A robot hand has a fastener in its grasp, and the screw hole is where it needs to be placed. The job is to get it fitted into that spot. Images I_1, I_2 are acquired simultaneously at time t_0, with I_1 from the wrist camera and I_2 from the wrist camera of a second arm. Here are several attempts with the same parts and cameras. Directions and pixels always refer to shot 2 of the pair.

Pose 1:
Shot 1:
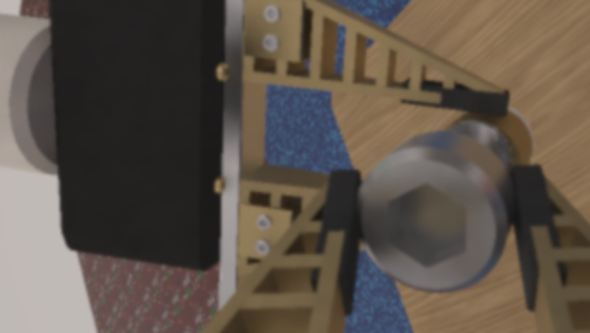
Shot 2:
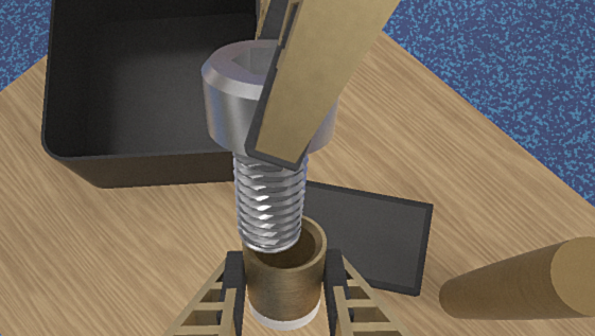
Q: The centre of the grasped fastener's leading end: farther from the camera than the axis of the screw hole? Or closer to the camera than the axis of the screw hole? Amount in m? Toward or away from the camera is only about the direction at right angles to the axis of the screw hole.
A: 0.0006 m farther
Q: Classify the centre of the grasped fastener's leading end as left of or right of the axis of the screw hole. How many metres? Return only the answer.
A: 0.0047 m left
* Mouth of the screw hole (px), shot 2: [284, 240]
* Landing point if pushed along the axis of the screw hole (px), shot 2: [269, 239]
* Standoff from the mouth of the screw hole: 0.0031 m

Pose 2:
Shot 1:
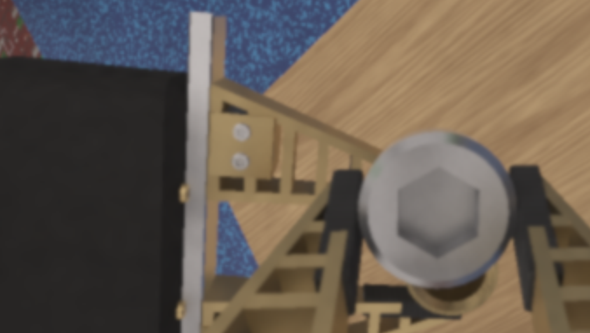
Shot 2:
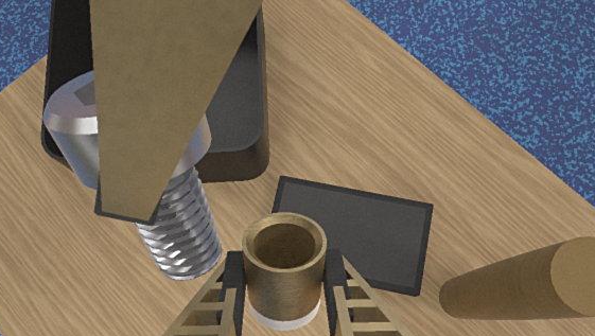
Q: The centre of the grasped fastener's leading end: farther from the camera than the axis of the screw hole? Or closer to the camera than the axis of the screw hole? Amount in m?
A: 0.0045 m closer
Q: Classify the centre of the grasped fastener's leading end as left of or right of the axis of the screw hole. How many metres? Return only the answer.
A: 0.0290 m left
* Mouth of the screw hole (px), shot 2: [284, 240]
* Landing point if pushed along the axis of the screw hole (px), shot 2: [192, 262]
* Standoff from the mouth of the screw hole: 0.0024 m

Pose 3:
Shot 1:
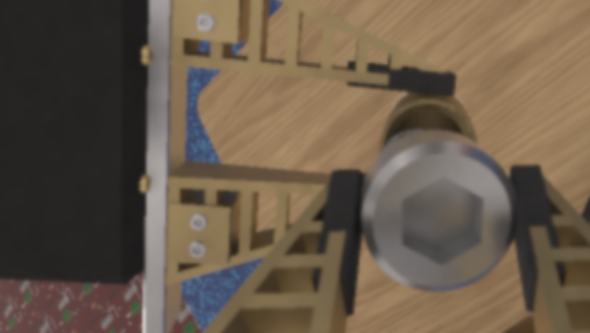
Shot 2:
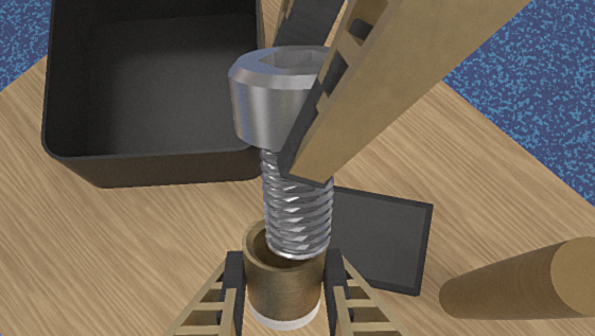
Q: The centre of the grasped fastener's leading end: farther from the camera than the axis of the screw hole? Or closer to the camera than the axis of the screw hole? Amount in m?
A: 0.0030 m closer
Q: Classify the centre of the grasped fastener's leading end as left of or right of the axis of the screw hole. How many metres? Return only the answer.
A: 0.0043 m right
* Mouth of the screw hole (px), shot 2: [284, 240]
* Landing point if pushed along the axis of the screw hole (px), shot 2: [297, 247]
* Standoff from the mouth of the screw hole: 0.0030 m

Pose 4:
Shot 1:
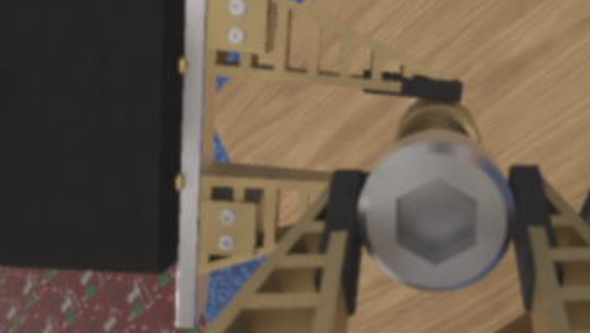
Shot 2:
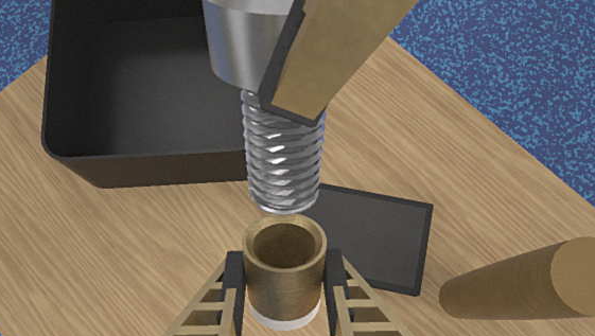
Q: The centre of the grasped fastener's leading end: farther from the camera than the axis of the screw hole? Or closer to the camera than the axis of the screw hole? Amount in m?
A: 0.0000 m
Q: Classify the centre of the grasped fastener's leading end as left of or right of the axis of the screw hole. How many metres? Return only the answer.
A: 0.0001 m left
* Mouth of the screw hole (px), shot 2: [284, 240]
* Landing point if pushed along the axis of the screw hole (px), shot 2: [284, 240]
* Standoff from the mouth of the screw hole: 0.0186 m

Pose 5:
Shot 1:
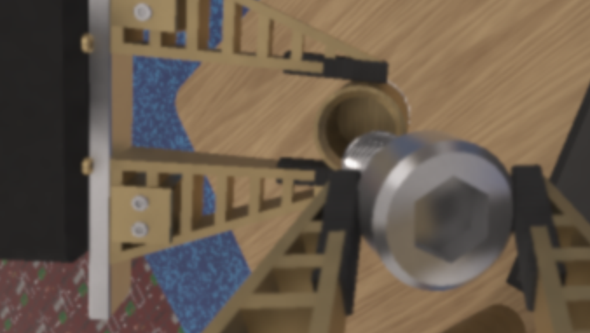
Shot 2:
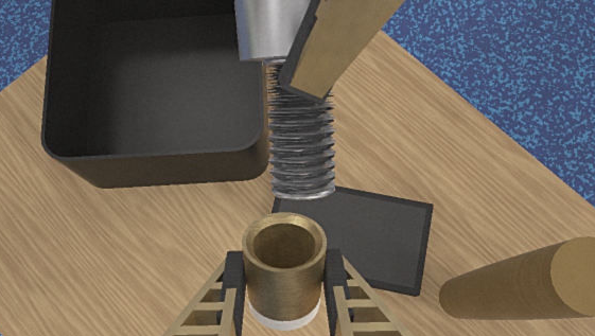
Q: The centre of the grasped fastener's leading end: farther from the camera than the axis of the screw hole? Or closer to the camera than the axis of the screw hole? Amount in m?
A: 0.0069 m farther
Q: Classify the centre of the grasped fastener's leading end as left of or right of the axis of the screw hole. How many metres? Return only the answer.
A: 0.0055 m right
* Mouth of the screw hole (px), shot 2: [284, 240]
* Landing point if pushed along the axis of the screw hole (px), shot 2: [301, 225]
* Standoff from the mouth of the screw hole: 0.0144 m

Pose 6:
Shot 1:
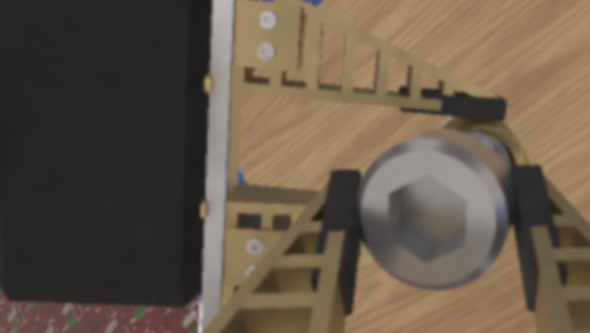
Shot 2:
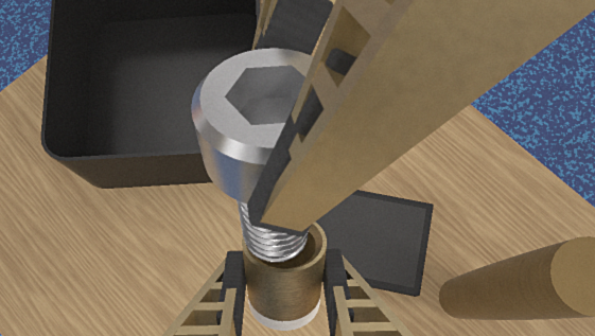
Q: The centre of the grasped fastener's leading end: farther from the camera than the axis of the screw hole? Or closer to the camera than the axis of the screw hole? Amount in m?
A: 0.0025 m closer
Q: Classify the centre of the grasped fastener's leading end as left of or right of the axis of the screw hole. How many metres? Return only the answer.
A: 0.0027 m left
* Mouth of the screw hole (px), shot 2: [284, 240]
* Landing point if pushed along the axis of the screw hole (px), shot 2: [275, 245]
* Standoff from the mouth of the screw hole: 0.0049 m
